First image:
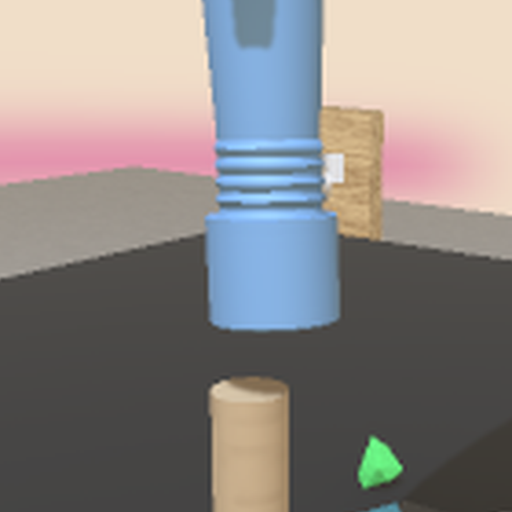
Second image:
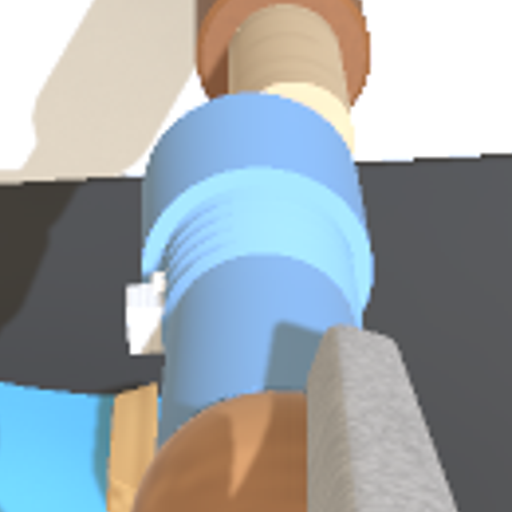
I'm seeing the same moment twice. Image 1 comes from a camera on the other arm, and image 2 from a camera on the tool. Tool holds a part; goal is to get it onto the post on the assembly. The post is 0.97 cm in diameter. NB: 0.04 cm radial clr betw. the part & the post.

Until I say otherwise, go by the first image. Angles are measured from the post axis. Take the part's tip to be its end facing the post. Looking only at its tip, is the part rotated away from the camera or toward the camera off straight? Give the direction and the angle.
Toward the camera, 6°
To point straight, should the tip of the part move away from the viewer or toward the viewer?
away
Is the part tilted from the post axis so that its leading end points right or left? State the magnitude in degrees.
right, 2 degrees
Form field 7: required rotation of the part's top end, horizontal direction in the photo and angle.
Right, 2°
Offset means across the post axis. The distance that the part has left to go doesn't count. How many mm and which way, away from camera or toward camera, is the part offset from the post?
1.4 mm away from the camera.
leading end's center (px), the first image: (276, 320)
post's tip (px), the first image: (249, 389)
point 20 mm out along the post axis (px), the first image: (247, 234)
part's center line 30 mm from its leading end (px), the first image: (266, 77)
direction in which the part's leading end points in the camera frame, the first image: [0.01, 0.99, 0.17]
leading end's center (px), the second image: (250, 190)
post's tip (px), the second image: (293, 141)
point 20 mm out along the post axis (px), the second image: (303, 232)
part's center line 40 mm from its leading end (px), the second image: (273, 477)
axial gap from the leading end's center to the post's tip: 8.7 mm
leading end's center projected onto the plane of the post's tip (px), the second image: (248, 152)
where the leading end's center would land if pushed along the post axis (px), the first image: (276, 385)
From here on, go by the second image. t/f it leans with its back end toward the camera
false
